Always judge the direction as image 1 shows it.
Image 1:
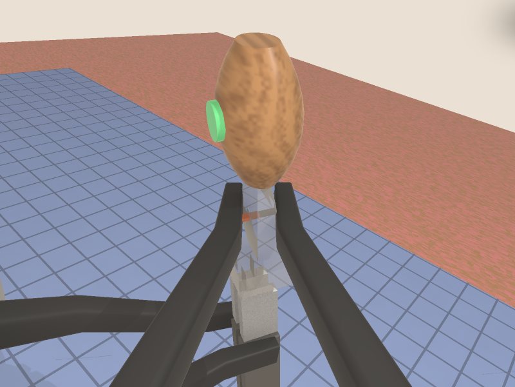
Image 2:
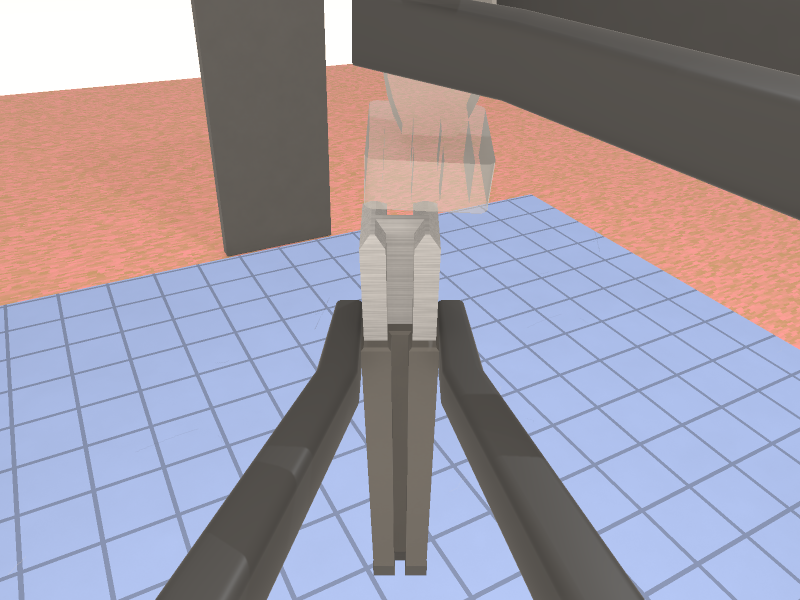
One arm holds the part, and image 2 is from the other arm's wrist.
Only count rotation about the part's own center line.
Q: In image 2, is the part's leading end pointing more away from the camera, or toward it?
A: Away

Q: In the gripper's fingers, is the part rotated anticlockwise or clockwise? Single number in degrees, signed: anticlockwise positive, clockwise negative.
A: +20
